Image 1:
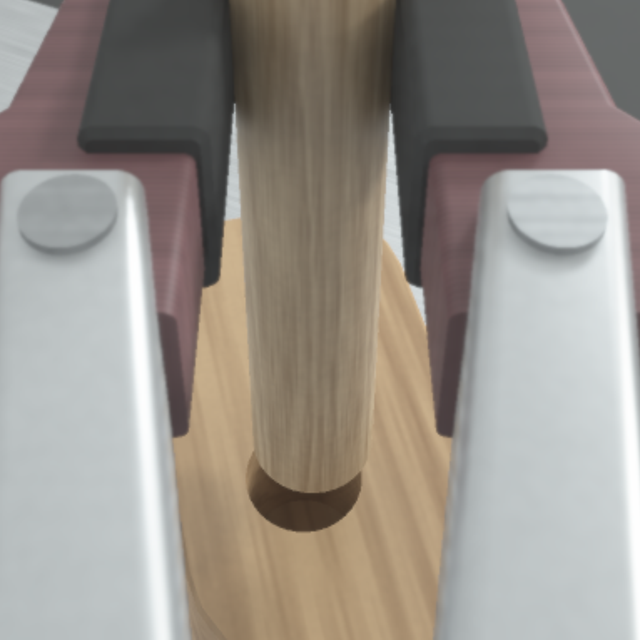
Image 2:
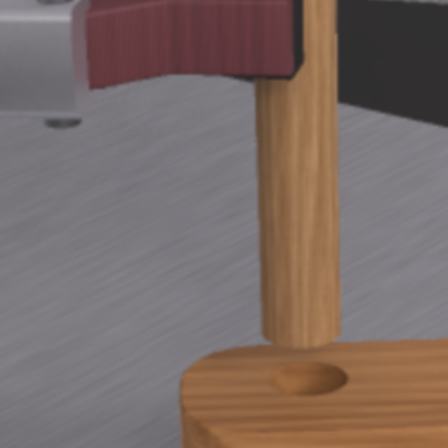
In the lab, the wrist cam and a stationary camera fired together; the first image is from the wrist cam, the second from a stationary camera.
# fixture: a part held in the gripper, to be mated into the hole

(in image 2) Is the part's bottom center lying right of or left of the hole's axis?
left
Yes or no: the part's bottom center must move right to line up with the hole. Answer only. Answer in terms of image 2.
yes
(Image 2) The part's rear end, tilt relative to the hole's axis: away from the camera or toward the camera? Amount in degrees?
0 degrees
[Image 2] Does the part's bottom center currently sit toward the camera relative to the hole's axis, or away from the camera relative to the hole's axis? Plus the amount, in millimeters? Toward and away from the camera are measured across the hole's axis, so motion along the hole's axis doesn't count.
toward, 0.7 mm
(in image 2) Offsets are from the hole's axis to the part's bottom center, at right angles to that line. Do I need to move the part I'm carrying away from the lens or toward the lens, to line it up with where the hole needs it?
I need to move it away from the lens.
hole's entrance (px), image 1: [303, 475]
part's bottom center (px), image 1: [312, 436]
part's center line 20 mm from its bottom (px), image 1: [312, 292]
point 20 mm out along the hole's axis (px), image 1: [302, 343]
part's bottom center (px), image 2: [301, 331]
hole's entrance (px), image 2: [308, 378]
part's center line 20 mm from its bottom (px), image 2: [298, 193]
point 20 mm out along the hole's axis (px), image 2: [305, 243]
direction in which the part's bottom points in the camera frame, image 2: [-0.01, 0.91, 0.42]
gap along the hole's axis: 7.4 mm
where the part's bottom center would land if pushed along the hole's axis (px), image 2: [302, 381]
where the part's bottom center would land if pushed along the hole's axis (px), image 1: [312, 482]
